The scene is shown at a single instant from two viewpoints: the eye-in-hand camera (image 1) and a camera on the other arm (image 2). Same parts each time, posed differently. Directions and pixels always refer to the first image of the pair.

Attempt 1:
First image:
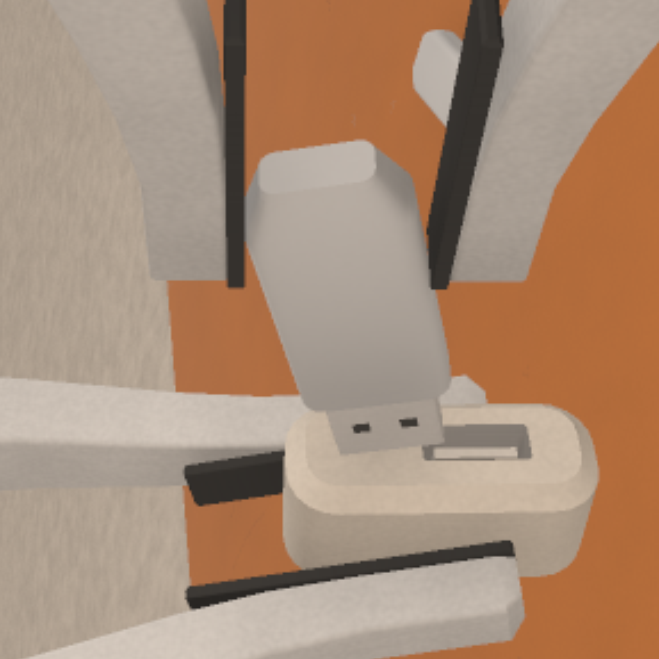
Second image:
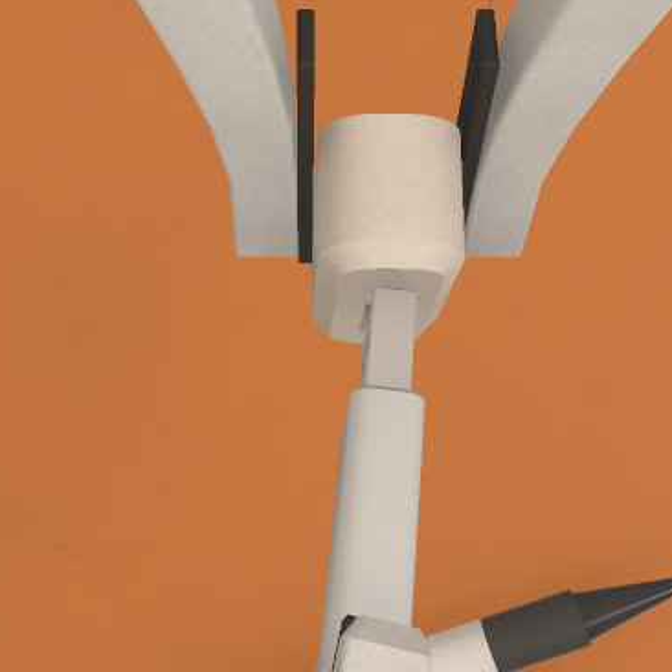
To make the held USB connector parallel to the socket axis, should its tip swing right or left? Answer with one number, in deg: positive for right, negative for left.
-11
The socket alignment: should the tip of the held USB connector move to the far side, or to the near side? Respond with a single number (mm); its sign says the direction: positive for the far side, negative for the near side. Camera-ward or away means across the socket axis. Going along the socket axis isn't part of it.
2.3
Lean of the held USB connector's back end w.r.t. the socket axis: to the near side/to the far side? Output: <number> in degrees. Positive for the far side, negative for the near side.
-9
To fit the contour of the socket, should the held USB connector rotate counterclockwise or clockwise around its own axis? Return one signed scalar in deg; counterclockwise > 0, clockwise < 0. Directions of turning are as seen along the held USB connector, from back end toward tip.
1
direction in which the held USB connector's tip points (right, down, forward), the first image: [0.20, 0.60, 0.78]
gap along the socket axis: 2.1 mm

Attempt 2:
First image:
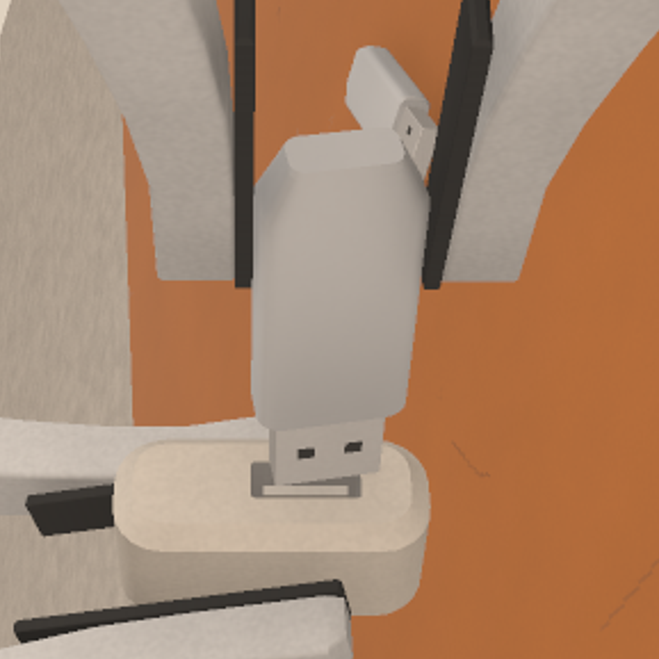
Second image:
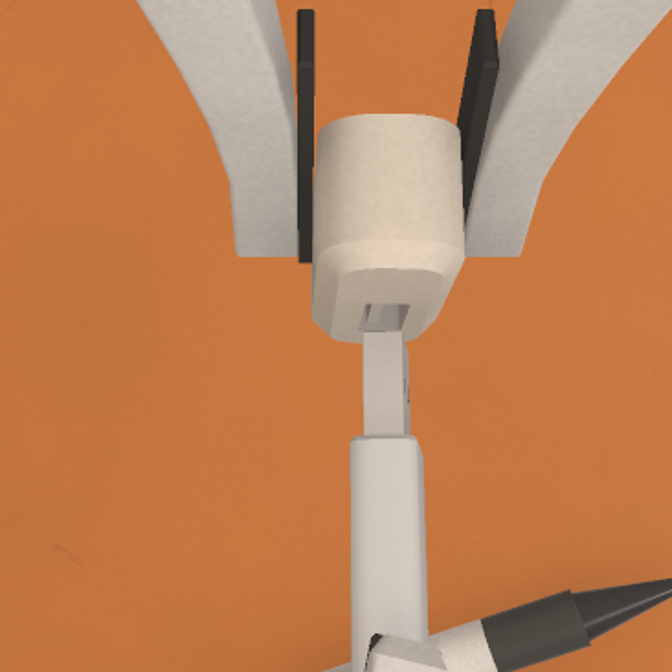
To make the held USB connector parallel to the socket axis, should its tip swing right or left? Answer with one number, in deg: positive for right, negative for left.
0
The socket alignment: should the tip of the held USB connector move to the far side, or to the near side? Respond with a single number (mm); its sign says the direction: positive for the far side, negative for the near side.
-0.6
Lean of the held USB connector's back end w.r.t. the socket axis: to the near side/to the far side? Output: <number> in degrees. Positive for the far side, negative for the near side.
0
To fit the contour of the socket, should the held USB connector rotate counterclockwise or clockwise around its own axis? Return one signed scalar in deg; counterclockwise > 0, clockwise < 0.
-9
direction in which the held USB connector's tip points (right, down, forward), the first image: [-0.01, 0.70, 0.72]
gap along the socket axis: 2.3 mm
